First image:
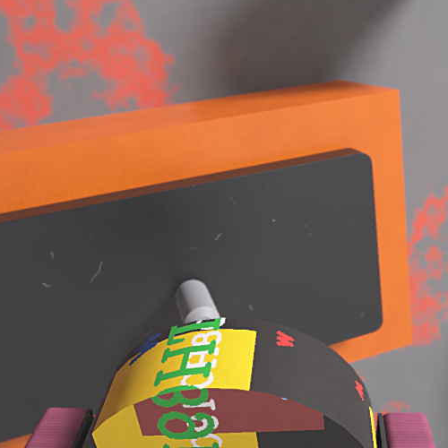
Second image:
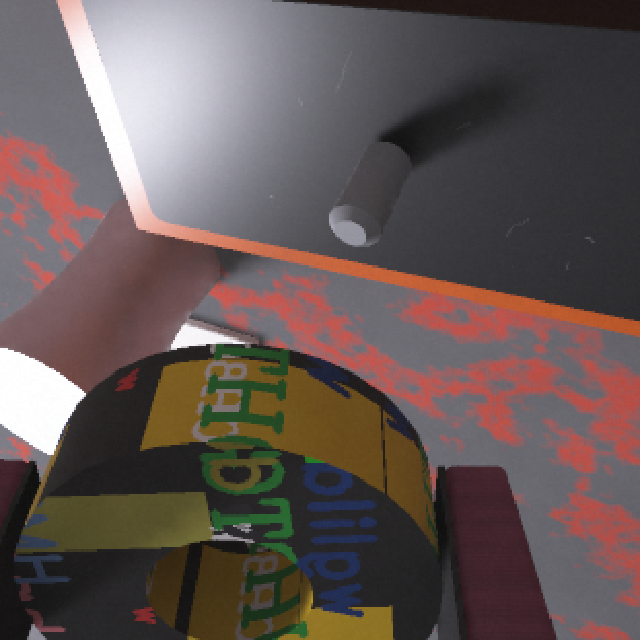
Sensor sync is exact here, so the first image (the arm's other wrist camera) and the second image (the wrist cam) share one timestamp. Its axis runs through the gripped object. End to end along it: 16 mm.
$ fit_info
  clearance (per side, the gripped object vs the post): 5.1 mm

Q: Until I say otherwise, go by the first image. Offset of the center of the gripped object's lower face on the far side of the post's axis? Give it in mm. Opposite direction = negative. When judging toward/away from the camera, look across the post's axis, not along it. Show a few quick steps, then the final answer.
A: The first image: leading end at (239, 420), post at (203, 326)
The second image: leading end at (243, 485), post at (350, 233)
Let g be the gap along the axis, d the offset away from the first image's camera, and s the offset to the right in the first image
s ≈ -0.3 mm
In the first image it looks 18.8 mm out along the axis: 0.49 g + 0.87 d = 18.8
In the second image it looks 36.9 mm out along the axis: 0.76 g - 0.54 d + 0.36 s = 36.9
Solving: g = 45.7 mm, d = -4.2 mm
Final answer: -4.2

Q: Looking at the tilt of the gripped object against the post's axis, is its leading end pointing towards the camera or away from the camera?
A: towards

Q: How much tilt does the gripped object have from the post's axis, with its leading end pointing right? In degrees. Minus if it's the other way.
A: 23
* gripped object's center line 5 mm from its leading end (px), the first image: (236, 443)
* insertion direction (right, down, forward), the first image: [-0.33, -0.24, 0.91]
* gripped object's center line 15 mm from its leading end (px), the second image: (229, 590)
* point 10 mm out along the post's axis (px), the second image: (329, 274)
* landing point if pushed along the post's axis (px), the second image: (358, 250)
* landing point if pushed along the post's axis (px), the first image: (197, 313)
